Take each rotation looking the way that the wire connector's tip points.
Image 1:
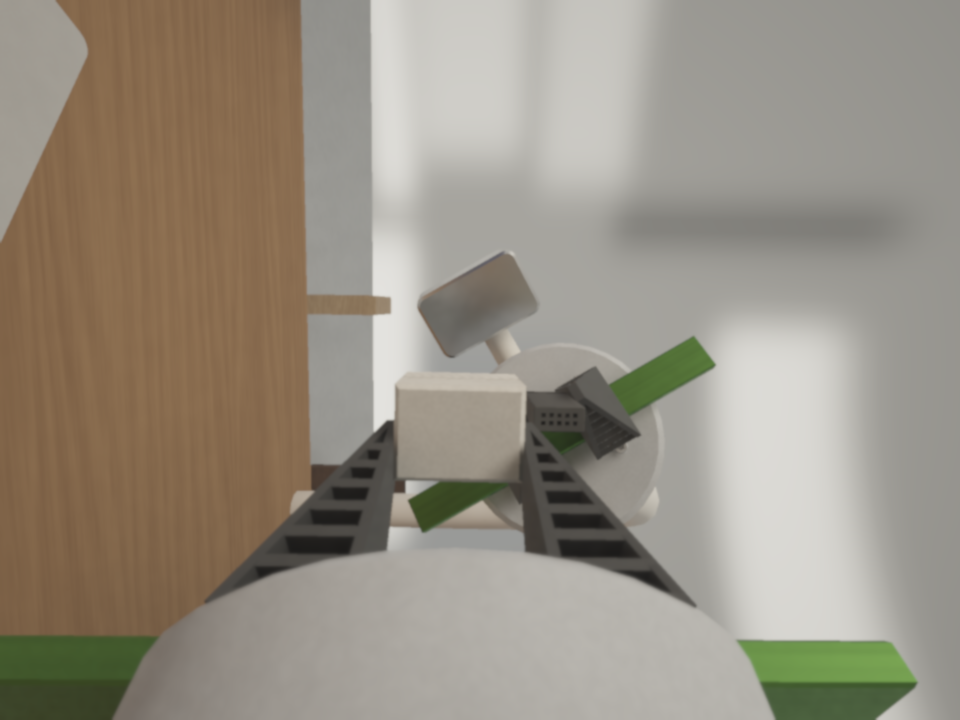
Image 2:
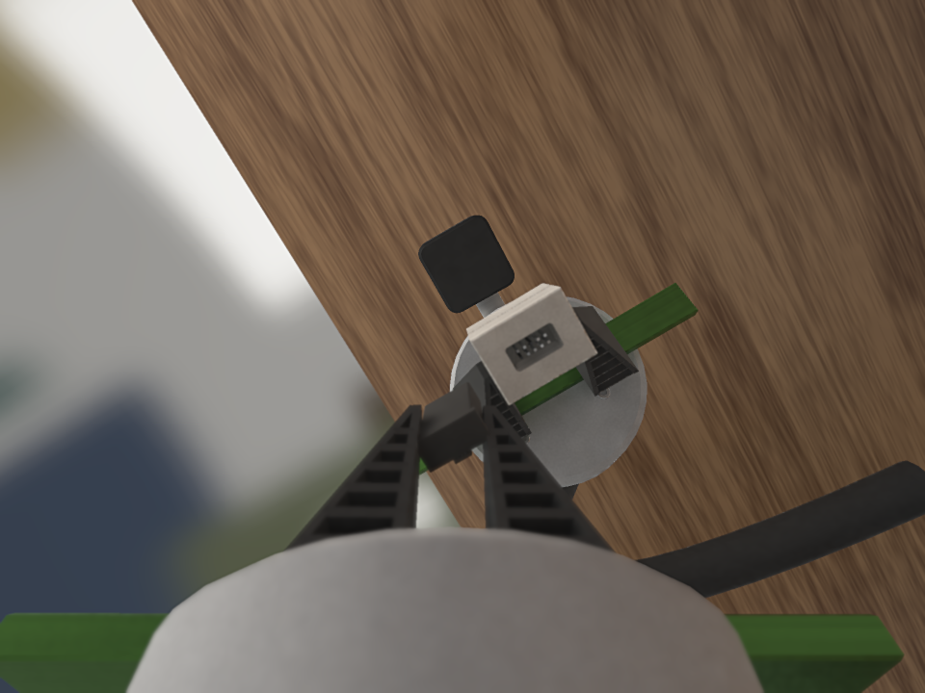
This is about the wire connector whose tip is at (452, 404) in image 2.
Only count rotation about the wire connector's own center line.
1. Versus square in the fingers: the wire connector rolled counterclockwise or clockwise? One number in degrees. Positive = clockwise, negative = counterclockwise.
-31.3
